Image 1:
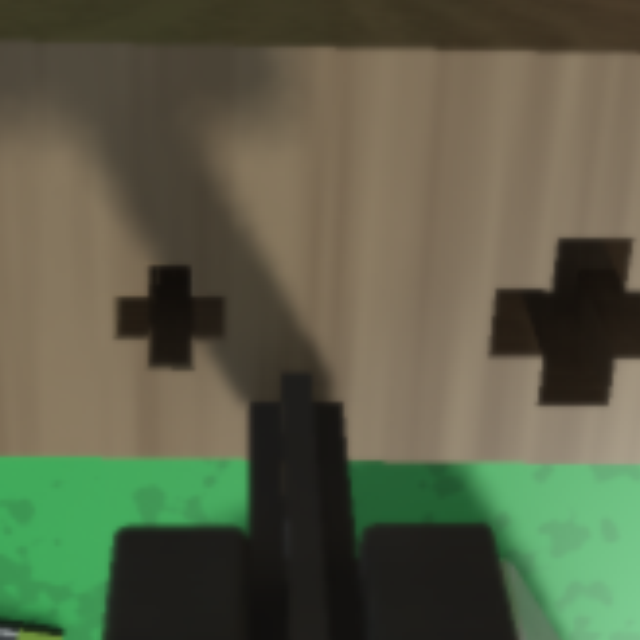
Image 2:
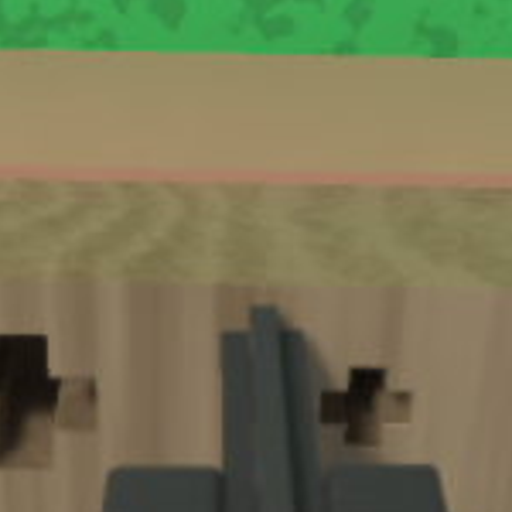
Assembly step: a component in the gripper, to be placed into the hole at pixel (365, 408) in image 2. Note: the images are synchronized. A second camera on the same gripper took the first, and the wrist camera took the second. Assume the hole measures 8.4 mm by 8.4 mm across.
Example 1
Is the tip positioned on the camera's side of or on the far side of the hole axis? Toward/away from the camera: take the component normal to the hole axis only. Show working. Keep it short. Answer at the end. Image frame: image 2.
Image 2: tip at (262, 342), hole at (365, 408)
Image 1: tip at (295, 415), hole at (170, 318)
Let g be the gap along the axis, d the offset away from image 2's camera, and s the offset to the right in image 2
s ≈ -8.6 mm
In image 2 it looks -7.4 mm out along the axis: 0.51 g + 0.86 d + 0.05 s = -7.4
In image 1 it looks 6.7 mm out along the axis: 0.43 g - 0.88 d + 0.21 s = 6.7
Solving: g = 1.4 mm, d = -9.0 mm
Final answer: Camera's side
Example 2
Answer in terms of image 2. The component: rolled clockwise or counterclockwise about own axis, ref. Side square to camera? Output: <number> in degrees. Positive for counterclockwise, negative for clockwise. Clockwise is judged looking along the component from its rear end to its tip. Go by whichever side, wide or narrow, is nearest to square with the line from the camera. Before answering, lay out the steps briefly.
Across its tip, its midline runs from (220, 342) to (303, 341)
Square to the camera, that would run from (220, 344) to (303, 339)
So it's rolled about 4° clockwise
Final answer: -4
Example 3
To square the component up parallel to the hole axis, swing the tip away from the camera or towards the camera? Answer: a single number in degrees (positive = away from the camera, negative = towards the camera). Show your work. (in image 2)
If it were straight, the component would be seen about 27° from end-on
It's seen about 28° from end-on
Its rear end leans 28 - 27 = 1° away from the camera, so its tip points towards the camera
Final answer: +1
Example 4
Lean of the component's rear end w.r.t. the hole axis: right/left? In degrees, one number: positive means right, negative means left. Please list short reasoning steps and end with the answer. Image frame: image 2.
Tip at (262, 342)
20 mm back along its center line: (269, 462)
If it were straight, that would be at (268, 461)
The difference has a component of 1.1 px right
At about 12.86 px/mm, that's 1.1 / 12.86 = 0.1 mm
Its rear end leans asin(0.1 / 20) = 0° that way
Final answer: 0
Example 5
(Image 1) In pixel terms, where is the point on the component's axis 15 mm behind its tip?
(300, 514)
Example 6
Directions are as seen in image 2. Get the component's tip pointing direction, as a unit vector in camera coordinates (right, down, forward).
[-0.02, -0.55, 0.84]
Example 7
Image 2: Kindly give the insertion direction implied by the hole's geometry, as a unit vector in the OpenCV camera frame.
[-0.01, -0.54, 0.84]
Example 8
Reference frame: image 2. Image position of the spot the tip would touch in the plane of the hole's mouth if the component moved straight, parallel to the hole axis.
(261, 334)
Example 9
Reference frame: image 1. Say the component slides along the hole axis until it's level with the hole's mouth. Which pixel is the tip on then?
(295, 406)
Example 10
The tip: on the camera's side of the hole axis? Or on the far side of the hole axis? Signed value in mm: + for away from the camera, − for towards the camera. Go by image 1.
+7.6
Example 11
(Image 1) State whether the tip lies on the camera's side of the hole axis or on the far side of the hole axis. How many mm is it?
7.6 mm to the far side
